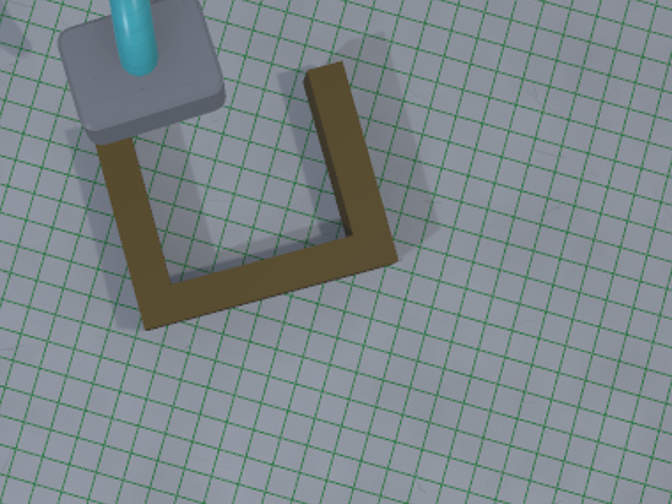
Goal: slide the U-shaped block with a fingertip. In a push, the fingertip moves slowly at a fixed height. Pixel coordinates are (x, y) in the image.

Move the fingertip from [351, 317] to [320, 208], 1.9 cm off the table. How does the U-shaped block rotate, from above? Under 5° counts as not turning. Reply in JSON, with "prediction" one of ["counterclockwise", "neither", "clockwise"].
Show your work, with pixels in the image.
In the image, it goes mostly up.
The center of mass is at [250, 222].
The push's line passes right of the center of mass.
Pushing up, right of the center of mass, turns it counterclockwise.
Answer: {"prediction": "counterclockwise"}
